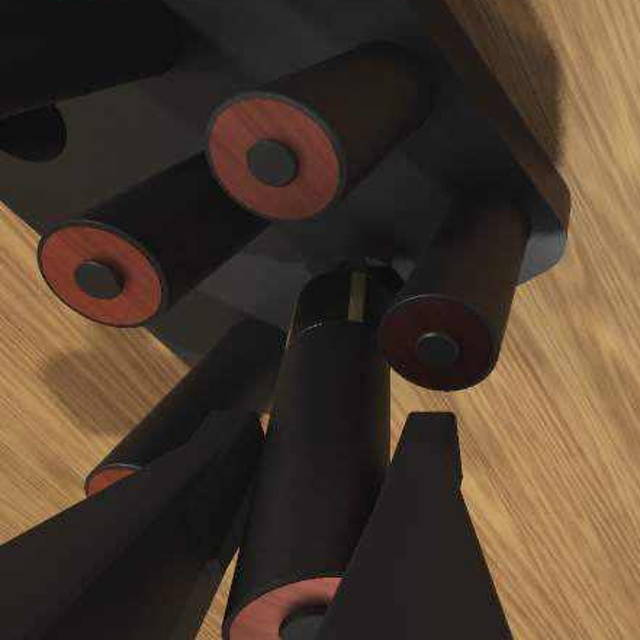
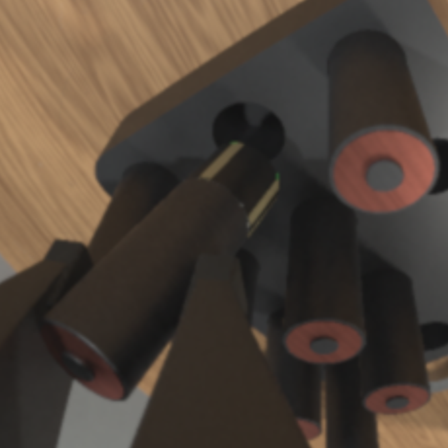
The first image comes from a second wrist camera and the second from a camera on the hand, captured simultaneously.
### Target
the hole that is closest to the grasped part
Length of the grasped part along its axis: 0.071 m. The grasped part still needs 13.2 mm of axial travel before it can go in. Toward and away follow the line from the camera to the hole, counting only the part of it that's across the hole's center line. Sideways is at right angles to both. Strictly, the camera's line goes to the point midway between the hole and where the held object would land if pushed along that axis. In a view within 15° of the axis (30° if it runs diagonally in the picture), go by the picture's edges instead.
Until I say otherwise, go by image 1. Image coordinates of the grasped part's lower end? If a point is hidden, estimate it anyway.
(344, 304)

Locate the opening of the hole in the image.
(368, 292)

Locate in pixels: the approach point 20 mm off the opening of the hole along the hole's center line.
(336, 339)

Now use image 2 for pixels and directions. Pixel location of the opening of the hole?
(248, 134)

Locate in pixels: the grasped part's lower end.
(244, 176)

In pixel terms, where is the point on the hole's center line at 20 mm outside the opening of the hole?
(238, 176)

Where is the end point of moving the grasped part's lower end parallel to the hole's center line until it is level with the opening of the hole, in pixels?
(250, 149)

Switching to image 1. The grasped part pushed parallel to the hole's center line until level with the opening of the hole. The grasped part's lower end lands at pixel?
(365, 276)

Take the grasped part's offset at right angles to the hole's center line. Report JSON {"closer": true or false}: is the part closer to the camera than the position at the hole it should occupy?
{"closer": true}

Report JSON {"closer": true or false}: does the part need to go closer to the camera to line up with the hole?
{"closer": false}

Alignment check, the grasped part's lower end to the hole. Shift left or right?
Right

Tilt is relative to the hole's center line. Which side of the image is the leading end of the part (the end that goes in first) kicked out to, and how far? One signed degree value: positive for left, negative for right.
17°

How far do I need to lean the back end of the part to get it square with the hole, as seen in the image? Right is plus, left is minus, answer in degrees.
-17°
